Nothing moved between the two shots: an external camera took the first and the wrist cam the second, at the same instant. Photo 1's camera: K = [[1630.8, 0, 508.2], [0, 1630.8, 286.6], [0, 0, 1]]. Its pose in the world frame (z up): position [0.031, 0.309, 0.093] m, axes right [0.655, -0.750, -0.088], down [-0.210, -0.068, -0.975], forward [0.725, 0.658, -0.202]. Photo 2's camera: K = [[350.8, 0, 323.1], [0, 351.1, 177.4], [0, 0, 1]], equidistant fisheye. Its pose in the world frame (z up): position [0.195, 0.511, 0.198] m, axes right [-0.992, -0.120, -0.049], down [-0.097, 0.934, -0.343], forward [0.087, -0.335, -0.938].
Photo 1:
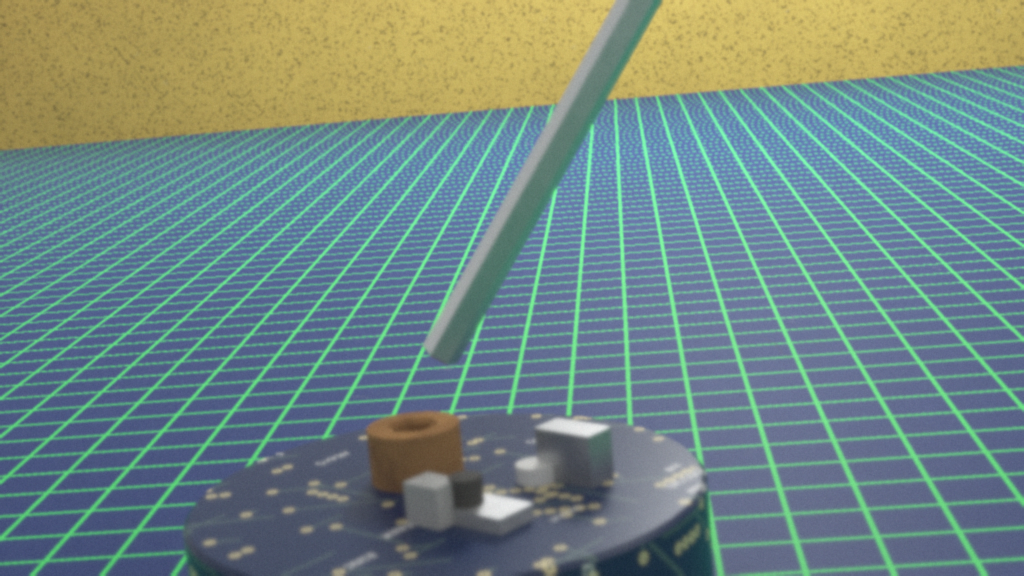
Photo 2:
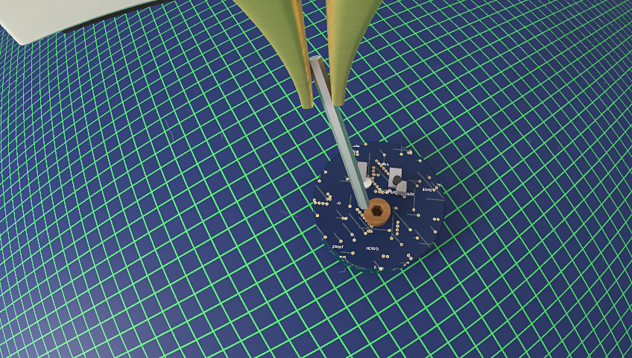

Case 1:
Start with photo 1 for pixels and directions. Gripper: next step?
Swing the held workpiece's back end 33° left and 7° away from the camera, pivoting on its bottom. Roll it 11° clockwise, as seen from its back end. Move the held workpiece 4.6 mm left and 5.3 mm towards the camera. Then push it straight in.
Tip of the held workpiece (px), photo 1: (439, 356)
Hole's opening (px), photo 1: (412, 424)
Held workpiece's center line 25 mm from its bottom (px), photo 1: (525, 203)
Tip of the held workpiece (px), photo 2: (364, 205)
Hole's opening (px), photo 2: (377, 210)
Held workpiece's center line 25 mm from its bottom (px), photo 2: (351, 165)
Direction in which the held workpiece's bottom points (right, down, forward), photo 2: [0.30, 0.74, 0.60]
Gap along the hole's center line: 8.0 mm
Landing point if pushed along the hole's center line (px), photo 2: (363, 210)
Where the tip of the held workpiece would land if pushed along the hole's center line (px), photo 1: (444, 410)
